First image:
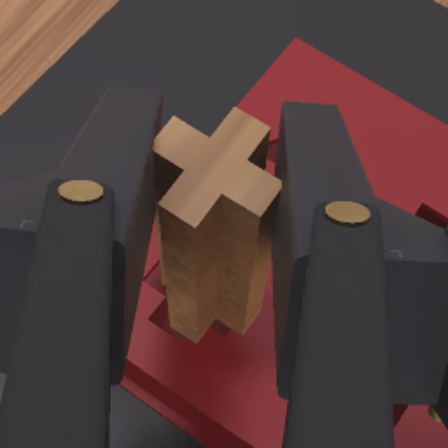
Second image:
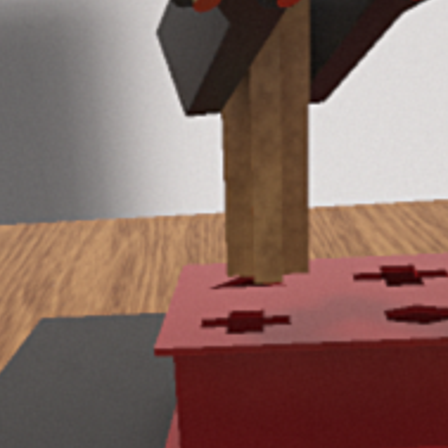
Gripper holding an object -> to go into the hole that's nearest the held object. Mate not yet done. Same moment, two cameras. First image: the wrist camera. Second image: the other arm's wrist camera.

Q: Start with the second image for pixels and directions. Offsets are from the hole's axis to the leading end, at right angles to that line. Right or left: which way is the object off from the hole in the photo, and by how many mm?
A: Right, 5 mm
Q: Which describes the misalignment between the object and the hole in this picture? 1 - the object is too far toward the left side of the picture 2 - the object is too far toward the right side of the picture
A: 2
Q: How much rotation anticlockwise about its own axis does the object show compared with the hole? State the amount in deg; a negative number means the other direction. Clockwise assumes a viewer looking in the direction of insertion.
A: 2
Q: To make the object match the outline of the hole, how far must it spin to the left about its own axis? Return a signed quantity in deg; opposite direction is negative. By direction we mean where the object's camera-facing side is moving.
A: 2
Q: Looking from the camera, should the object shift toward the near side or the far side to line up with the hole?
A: Far side
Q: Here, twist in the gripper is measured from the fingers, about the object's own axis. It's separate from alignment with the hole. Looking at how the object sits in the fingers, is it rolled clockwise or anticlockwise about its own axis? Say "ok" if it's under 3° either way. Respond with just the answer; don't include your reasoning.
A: clockwise
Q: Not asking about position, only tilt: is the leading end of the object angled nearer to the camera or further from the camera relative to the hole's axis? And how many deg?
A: further, 3°
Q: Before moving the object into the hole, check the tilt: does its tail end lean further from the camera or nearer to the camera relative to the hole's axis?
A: nearer
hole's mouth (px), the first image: (195, 292)
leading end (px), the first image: (211, 297)
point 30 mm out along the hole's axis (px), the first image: (199, 223)
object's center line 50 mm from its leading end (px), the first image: (215, 169)
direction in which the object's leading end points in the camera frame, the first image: [-0.04, 0.57, 0.82]
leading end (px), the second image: (267, 271)
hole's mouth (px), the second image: (245, 321)
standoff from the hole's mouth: 11 mm
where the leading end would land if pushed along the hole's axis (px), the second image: (269, 323)
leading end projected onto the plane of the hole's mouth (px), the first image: (209, 318)
